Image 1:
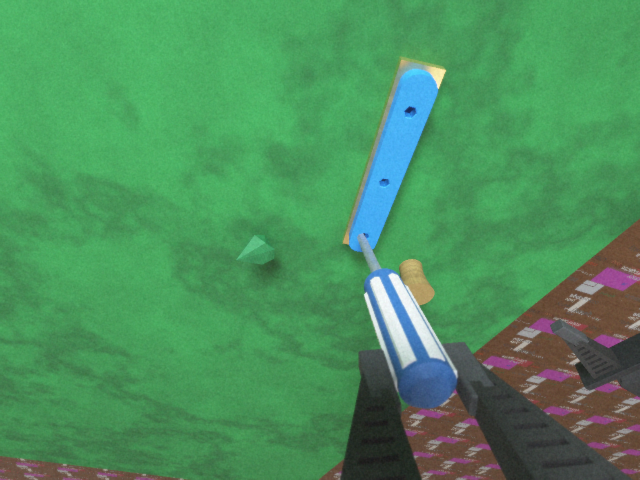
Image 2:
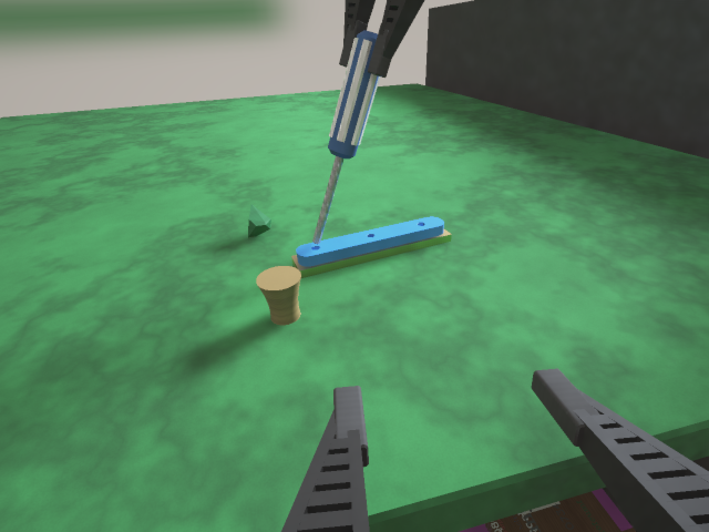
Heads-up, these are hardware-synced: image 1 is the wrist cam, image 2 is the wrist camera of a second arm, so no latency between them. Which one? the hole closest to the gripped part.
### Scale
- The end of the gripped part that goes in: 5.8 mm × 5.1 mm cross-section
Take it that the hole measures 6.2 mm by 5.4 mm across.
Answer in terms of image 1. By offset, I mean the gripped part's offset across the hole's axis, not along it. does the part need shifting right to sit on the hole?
yes
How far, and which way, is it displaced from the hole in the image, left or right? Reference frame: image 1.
2.3 mm left
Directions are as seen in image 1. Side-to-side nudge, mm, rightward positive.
2.3 mm
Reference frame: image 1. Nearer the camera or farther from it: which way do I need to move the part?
Farther from it.
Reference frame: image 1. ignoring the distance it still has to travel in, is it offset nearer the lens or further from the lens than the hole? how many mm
nearer the lens, 2.2 mm
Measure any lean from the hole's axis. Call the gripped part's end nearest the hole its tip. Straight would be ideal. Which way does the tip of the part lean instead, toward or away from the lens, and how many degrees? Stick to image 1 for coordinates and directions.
Away from the lens, 19°
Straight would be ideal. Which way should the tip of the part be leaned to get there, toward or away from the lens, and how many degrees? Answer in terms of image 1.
Toward the lens, 19°
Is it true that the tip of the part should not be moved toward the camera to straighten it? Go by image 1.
No
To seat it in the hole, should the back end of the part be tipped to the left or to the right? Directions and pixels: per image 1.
left
